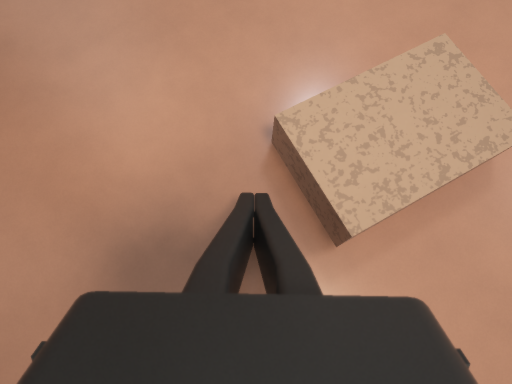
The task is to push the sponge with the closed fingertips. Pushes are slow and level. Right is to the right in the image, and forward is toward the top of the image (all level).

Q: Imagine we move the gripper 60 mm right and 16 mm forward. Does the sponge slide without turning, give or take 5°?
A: No.

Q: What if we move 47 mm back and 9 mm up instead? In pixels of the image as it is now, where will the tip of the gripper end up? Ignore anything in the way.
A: (253, 308)

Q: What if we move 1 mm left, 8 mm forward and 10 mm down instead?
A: (252, 204)

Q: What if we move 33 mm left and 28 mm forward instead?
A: (192, 162)
